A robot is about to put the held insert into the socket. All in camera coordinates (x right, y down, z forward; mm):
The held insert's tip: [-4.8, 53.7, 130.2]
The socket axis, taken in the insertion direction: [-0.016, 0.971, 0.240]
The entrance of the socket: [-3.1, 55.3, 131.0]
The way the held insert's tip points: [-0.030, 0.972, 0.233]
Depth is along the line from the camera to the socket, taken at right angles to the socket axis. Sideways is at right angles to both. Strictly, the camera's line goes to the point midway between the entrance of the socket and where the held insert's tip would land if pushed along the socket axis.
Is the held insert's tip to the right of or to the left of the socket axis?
left
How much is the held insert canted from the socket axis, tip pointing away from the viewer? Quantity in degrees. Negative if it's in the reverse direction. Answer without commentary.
0
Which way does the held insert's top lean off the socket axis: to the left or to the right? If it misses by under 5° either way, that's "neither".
neither
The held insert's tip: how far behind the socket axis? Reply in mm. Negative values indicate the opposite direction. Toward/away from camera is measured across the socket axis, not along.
0
